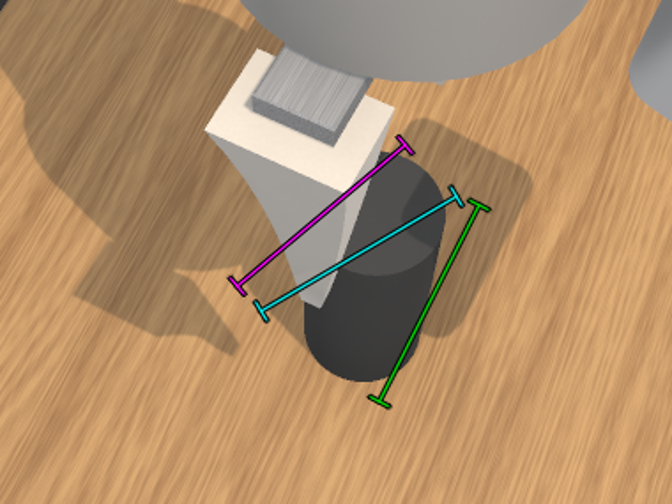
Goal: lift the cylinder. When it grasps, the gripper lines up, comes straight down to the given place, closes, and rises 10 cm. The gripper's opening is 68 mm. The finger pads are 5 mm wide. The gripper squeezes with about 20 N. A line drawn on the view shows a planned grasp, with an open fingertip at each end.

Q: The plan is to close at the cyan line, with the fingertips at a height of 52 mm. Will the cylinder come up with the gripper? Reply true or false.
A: true
